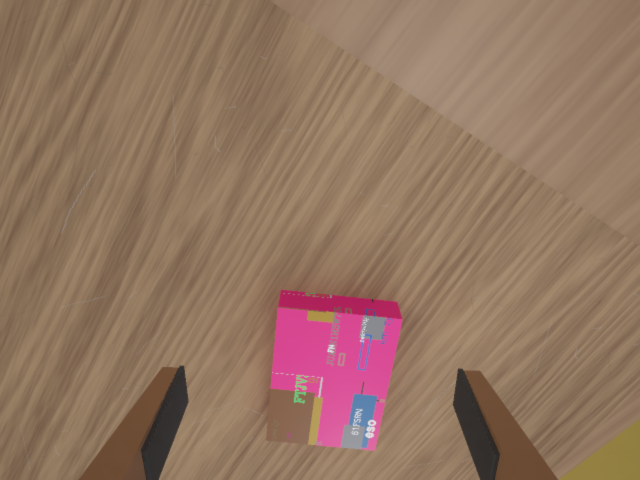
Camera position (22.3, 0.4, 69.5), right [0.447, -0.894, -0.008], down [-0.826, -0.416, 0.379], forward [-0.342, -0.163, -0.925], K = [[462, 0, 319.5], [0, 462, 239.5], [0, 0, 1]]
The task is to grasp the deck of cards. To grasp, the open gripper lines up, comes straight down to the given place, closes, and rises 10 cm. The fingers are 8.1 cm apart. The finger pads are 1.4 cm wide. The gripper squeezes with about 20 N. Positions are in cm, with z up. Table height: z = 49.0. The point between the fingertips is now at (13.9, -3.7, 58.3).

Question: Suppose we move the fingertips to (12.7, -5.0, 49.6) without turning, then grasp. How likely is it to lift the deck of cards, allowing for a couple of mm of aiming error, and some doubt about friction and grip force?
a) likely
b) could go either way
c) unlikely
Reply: b

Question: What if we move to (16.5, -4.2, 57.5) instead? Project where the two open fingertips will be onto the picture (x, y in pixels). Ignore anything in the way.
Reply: (238, 310) and (509, 313)

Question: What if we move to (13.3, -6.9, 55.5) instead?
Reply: (281, 376) and (498, 378)
